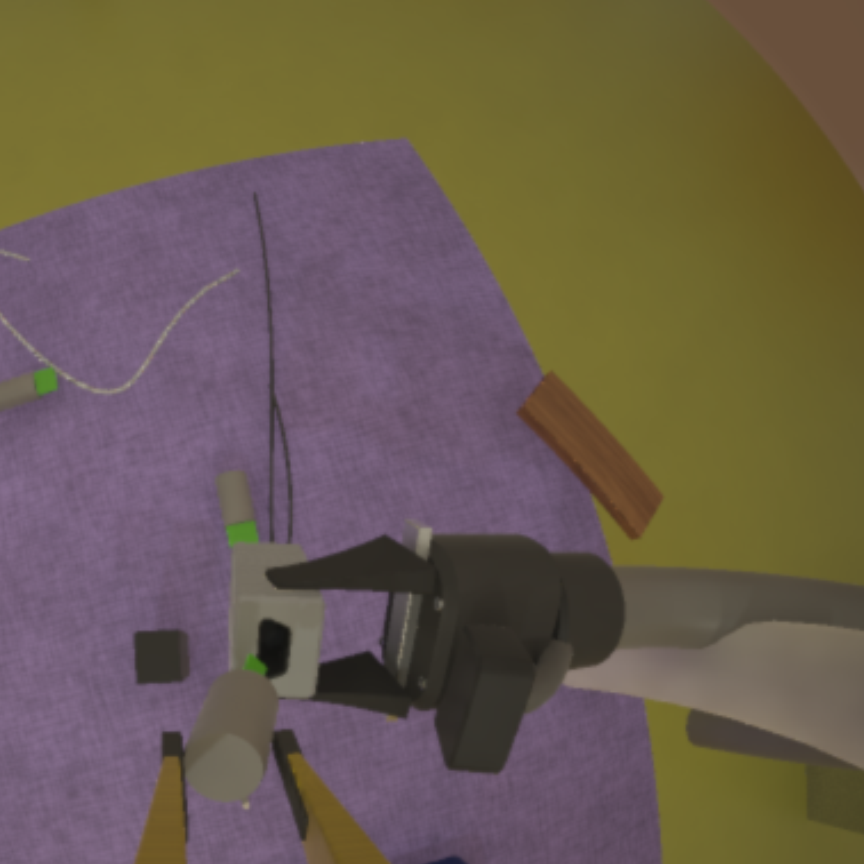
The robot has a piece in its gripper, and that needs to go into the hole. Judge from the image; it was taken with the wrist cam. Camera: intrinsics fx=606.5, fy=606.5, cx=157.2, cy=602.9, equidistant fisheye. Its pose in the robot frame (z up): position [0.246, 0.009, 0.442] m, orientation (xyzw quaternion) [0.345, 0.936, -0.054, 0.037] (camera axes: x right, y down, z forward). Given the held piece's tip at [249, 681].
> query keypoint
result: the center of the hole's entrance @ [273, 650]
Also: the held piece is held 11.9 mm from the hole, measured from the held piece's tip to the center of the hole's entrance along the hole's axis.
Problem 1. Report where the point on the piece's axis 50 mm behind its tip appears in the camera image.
[225, 760]

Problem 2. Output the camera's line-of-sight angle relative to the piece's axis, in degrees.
27°

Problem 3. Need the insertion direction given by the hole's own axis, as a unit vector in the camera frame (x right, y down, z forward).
[0.10, -0.39, 0.92]

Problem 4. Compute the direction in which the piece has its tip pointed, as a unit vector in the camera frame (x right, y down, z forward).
[0.26, -0.32, 0.91]

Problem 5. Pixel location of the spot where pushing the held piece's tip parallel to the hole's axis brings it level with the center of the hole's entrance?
[247, 665]

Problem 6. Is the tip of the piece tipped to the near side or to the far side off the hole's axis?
far side

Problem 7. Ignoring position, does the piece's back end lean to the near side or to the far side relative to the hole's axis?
near side

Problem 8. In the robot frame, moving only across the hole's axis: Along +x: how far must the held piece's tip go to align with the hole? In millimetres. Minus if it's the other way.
-10

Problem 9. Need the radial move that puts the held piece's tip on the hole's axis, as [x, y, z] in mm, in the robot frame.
[-10.3, 2.1, 2.6]

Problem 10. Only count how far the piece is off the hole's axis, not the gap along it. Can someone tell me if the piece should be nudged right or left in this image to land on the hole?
It should be nudged right.

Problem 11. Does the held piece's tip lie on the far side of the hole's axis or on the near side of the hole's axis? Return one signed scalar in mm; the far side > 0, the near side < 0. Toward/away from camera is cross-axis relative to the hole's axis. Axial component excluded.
4

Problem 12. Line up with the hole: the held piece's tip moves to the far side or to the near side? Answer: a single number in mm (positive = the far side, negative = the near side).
-4

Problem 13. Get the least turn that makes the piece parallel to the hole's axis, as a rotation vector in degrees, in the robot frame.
[-9, -4, 4]

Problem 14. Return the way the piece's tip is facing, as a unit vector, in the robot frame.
[-0.38, -0.19, -0.91]

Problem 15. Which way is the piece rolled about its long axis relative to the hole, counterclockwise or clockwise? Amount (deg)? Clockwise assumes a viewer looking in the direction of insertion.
clockwise, 16°

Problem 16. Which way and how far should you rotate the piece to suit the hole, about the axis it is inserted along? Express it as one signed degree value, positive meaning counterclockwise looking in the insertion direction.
+16°

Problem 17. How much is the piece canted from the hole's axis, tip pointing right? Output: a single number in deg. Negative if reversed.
9

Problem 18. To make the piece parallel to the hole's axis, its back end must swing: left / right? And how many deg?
right, 9°
